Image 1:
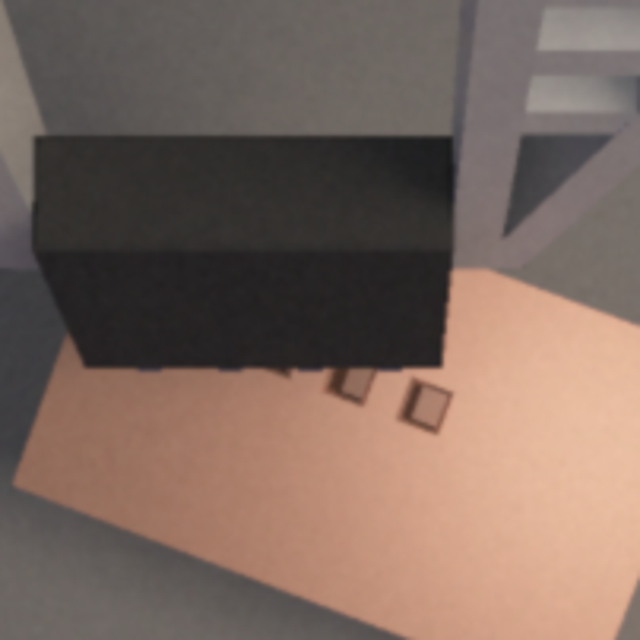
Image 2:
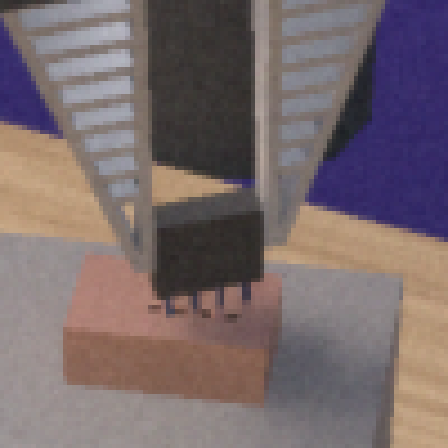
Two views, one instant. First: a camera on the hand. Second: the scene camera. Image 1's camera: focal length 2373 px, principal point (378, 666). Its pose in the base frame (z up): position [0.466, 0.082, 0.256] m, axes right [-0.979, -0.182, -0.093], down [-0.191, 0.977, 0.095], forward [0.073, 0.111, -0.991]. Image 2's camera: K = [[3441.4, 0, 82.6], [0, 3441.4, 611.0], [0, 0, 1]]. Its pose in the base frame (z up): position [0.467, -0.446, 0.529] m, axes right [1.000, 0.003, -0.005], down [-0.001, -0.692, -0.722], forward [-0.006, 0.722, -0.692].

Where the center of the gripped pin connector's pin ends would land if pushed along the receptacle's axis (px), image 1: (272, 360)
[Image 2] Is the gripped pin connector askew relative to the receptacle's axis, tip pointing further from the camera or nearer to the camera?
Further
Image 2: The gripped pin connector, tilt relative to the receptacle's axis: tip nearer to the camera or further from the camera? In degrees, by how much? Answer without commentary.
Further, 15 degrees
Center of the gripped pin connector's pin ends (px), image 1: (270, 360)
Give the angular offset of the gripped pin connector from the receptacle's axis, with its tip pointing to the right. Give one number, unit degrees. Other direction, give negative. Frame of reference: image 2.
2
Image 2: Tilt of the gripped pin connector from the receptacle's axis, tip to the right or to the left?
Right
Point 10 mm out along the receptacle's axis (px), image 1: (293, 358)
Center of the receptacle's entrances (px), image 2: (194, 311)
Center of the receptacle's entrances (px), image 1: (313, 363)
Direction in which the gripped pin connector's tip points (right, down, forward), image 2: [0.05, 0.52, 0.85]
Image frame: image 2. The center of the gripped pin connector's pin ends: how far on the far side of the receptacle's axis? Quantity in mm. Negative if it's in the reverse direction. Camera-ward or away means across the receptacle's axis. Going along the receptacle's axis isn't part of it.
0.4
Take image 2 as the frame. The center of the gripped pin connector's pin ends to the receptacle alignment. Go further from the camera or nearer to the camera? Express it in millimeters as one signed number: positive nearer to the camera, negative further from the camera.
0.4
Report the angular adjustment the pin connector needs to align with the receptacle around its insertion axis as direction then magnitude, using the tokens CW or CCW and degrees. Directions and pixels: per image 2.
CW 22
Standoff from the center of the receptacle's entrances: 1.1 mm
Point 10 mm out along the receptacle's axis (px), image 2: (195, 270)
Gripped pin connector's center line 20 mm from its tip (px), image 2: (205, 243)
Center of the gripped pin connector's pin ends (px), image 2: (207, 305)
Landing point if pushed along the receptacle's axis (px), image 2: (207, 310)
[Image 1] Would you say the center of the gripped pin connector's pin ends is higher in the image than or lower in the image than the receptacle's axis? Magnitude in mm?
Higher, 0.2 mm
